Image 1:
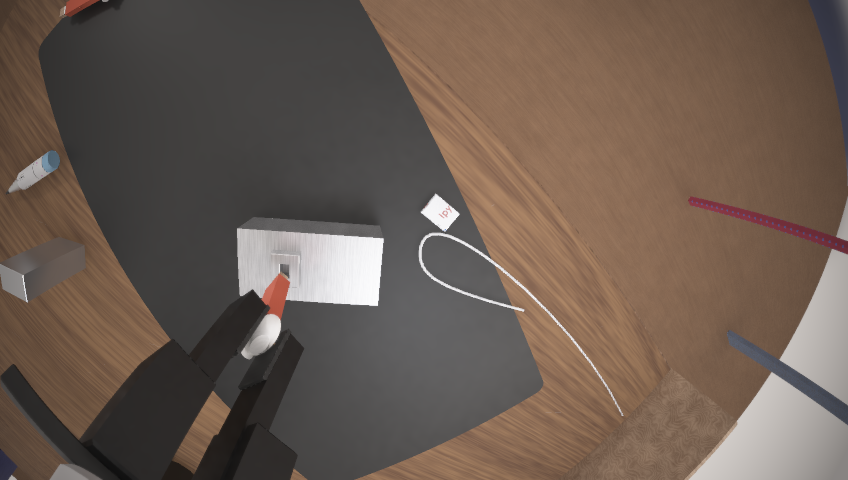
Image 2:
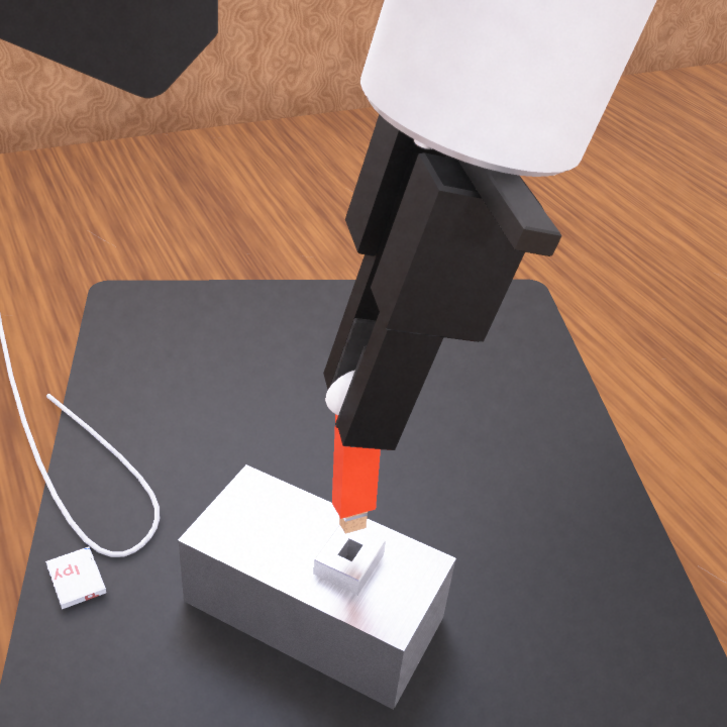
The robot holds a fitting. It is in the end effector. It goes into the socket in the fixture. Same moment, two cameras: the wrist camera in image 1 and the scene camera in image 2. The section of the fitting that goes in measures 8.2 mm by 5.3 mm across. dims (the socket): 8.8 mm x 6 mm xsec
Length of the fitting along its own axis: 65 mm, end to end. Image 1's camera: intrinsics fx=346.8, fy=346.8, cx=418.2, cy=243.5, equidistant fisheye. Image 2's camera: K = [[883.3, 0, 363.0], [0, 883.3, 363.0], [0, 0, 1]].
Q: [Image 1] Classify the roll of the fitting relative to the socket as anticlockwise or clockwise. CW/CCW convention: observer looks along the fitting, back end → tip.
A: clockwise

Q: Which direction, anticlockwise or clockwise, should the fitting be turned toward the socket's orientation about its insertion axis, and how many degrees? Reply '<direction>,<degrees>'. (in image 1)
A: anticlockwise,39

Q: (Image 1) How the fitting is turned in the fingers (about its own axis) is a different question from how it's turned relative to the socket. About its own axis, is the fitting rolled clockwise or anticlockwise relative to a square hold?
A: anticlockwise

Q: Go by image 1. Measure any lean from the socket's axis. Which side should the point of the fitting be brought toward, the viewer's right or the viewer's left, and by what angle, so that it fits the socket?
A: The viewer's right, 3°

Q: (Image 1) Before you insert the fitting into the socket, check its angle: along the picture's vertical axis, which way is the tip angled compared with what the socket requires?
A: Up

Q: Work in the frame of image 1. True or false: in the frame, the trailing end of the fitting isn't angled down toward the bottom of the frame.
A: False

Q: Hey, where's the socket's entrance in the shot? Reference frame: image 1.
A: (284, 271)

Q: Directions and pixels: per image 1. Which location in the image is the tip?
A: (280, 278)

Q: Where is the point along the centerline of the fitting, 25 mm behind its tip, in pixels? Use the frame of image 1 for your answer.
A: (273, 299)

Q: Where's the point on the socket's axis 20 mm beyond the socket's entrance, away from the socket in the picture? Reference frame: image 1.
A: (277, 283)

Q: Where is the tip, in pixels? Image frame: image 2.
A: (352, 526)

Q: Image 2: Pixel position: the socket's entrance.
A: (350, 549)

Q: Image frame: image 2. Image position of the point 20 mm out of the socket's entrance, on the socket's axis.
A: (354, 512)

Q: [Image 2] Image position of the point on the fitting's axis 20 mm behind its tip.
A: (355, 483)

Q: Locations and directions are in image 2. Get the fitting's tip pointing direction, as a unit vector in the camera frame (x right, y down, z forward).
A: [-0.05, 0.83, 0.56]

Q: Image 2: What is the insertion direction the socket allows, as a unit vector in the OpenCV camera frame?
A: [-0.07, 0.78, 0.62]

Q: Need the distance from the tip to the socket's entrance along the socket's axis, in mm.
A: 13 mm

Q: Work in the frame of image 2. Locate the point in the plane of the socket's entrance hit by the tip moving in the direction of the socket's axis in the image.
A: (350, 549)

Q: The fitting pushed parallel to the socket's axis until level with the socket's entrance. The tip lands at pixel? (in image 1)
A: (284, 271)

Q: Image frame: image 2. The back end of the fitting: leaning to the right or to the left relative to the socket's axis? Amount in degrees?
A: left, 2°
